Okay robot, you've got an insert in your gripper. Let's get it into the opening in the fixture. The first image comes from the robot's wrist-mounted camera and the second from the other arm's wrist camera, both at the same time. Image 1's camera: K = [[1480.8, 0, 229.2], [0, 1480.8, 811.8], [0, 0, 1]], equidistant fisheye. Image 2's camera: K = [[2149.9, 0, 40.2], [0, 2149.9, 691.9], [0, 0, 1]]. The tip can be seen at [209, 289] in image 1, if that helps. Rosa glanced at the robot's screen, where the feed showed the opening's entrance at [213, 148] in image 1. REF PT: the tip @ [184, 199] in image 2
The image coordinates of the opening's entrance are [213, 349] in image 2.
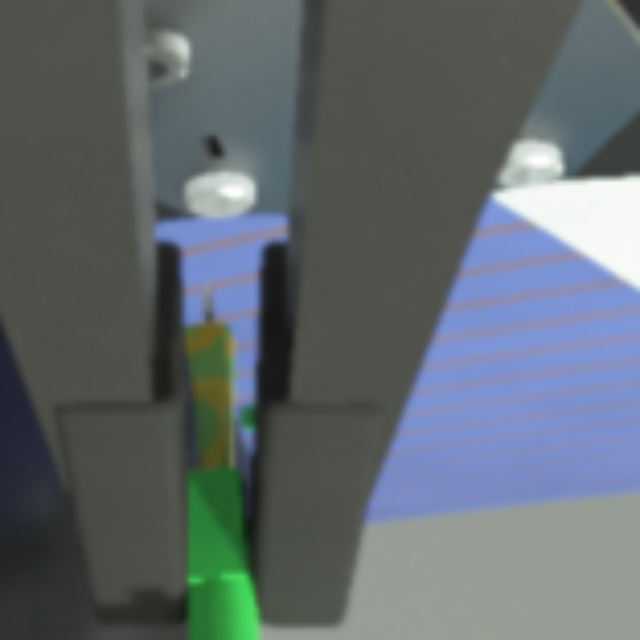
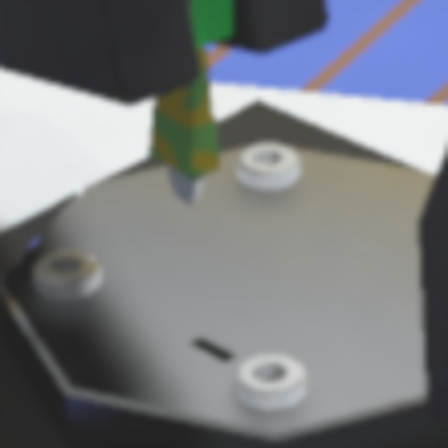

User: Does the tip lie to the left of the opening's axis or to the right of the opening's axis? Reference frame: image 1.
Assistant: left
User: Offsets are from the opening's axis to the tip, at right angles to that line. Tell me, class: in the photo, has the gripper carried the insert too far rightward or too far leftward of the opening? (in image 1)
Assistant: It has carried it too far leftward.
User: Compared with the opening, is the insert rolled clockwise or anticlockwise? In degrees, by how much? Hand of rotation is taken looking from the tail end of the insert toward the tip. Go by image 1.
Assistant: Unclear from this view: probably between 20 deg clockwise and 12 deg anticlockwise. A closer look or another angle would help.
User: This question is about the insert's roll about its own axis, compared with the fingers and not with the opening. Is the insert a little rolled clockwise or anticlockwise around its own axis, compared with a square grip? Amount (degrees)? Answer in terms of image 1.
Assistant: Hard to tell from this view: probably between 10 deg clockwise and 22 deg anticlockwise. A closer look or another angle would help.
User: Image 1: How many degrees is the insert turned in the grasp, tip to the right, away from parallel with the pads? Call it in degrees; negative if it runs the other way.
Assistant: -3
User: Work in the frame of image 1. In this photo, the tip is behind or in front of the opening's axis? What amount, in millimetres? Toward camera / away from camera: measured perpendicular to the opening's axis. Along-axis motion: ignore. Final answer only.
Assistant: 3.1 mm in front
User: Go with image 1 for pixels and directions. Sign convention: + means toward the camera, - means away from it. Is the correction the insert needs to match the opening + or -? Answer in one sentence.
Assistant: The correction is -.
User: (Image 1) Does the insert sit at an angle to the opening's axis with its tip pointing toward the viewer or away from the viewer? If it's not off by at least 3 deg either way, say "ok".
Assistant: ok
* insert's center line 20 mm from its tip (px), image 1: [218, 501]
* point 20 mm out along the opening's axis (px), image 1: [223, 340]
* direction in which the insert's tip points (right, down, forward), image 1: [-0.04, -1.00, -0.01]
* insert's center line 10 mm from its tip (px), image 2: [183, 106]
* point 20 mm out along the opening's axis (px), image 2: [211, 172]
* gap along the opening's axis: 16.0 mm
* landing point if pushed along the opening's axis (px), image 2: [187, 339]
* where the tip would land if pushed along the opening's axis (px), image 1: [201, 134]
